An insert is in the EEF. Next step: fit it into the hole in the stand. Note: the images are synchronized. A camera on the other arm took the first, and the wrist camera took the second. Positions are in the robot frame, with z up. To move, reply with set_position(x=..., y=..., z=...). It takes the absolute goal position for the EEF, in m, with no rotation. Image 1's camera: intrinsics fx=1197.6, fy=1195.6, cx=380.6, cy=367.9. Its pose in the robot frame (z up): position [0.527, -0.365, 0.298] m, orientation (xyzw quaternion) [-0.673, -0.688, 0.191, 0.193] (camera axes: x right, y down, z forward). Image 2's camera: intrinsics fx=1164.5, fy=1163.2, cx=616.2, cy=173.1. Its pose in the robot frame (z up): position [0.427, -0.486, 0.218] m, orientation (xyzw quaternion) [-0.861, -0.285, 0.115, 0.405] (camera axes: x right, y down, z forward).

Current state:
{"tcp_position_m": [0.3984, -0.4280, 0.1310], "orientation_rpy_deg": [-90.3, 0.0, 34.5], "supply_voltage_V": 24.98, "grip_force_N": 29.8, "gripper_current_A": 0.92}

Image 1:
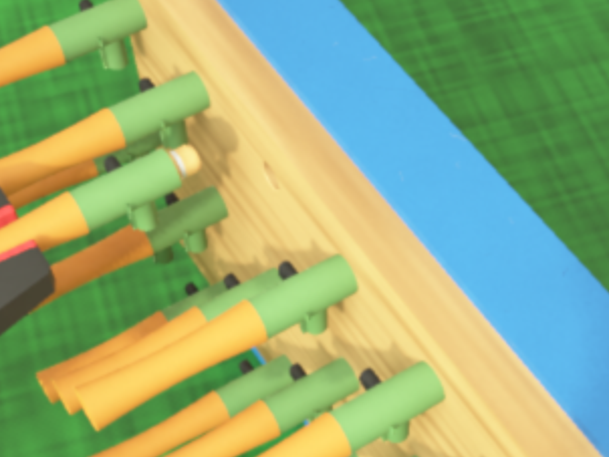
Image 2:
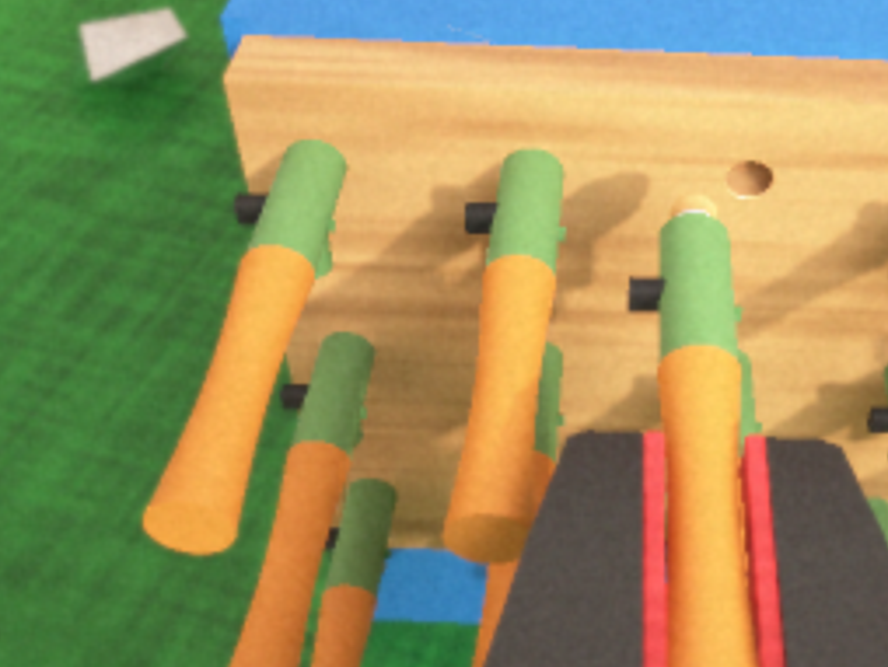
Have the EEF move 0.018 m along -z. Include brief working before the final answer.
Now at [0.3984, -0.4280, 0.1310]
Move by [0.0000, 0.0000, -0.0180]
x: 0.3984 + 0.0000 = 0.3984
y: -0.4280 + 0.0000 = -0.4280
z: 0.1310 - 0.0180 = 0.1130
Answer: set_position(x=0.3984, y=-0.4280, z=0.1130)
